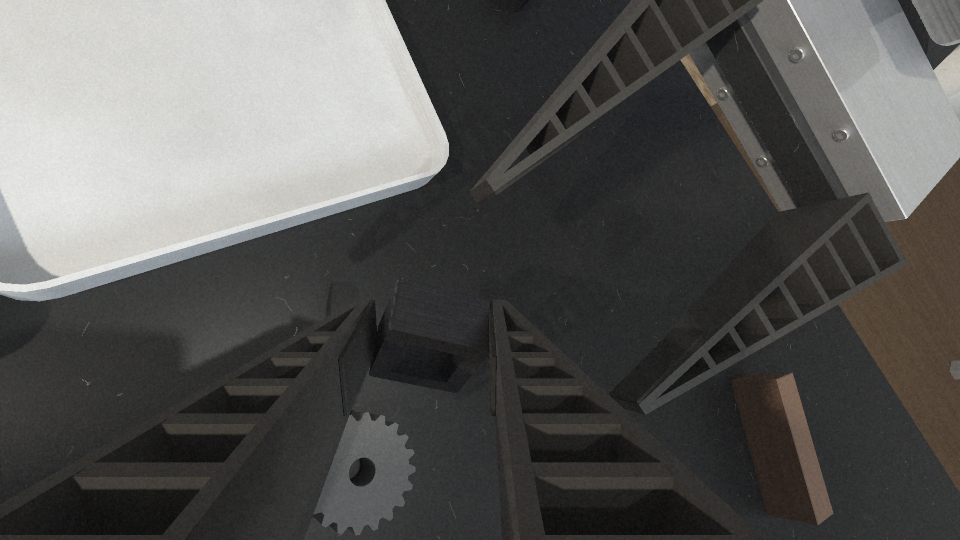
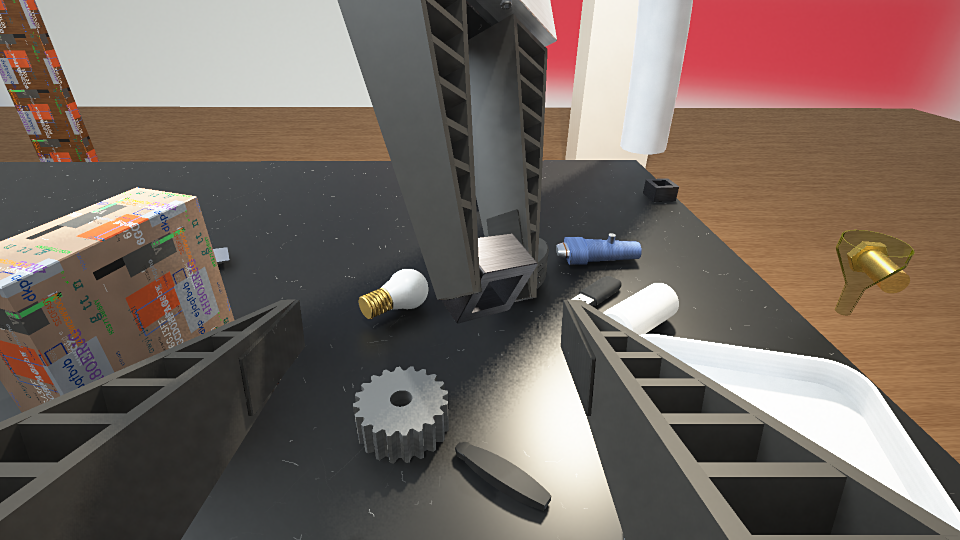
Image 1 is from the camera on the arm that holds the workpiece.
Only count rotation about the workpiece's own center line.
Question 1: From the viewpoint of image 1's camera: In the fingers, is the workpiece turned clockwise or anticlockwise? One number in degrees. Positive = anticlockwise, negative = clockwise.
-21

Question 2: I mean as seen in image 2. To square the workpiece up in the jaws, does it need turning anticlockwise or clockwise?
clockwise
